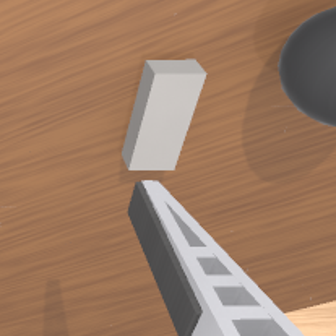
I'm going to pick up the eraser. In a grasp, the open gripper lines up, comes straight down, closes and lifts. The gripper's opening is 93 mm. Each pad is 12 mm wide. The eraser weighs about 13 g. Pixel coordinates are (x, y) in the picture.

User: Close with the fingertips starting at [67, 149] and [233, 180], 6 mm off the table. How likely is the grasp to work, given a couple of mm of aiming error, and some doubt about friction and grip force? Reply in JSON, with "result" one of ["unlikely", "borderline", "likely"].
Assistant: {"result": "borderline"}
